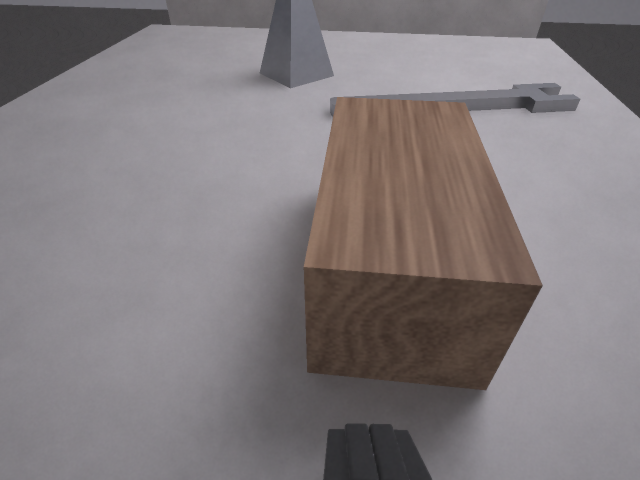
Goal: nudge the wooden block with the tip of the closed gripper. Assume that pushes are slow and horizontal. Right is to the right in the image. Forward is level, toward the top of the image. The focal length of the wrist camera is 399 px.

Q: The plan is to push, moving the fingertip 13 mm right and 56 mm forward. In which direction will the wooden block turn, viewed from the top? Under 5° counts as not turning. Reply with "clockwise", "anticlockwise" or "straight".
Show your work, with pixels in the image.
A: The push goes from [367, 456] to [392, 270].
In the image, it goes mostly up.
The center of mass is at [398, 217]. Projected to the push's height, it's at [403, 185].
The push's line passes through the center of mass.
Pushing up, through the center of mass, slides it with almost no turn.
Answer: straight

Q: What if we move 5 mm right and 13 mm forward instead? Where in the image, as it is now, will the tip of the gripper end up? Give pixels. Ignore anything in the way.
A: [384, 399]

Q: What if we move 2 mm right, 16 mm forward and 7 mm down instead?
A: [367, 401]
